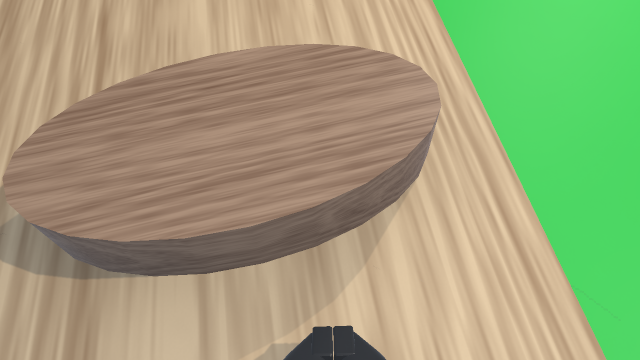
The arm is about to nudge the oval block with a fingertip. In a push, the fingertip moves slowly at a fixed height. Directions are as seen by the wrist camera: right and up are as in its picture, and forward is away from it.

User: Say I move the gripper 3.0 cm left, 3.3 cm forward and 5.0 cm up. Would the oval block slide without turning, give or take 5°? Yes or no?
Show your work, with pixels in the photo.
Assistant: The push goes from (333, 343) to (251, 182).
In the photo, it goes mostly up.
The center of mass is at (238, 153).
The push's line passes through the center of mass.
Pushing up, through the center of mass, slides it with almost no turn.
Answer: Yes
